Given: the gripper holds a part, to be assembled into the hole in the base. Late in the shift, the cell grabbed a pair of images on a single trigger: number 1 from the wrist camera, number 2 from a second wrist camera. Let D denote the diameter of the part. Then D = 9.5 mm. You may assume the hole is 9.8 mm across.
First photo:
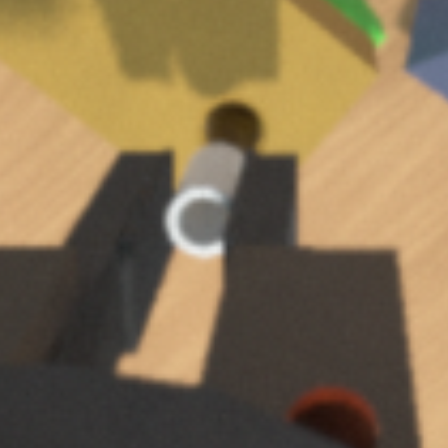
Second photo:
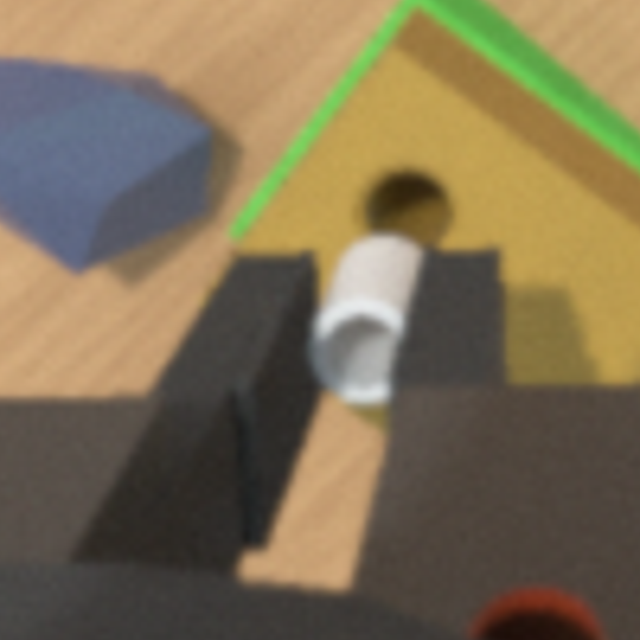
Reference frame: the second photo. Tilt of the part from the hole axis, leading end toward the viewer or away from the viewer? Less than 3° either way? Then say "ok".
ok
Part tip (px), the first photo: (218, 176)
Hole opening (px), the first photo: (232, 131)
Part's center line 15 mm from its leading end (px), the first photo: (205, 215)
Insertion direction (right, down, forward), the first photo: [-0.01, -0.25, 0.97]
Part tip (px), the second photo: (385, 284)
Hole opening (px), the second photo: (407, 216)
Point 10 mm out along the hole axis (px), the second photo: (397, 245)
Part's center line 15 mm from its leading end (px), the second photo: (365, 342)
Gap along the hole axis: 21 mm
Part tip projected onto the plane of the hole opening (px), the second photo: (407, 217)
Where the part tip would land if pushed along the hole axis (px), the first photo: (232, 130)
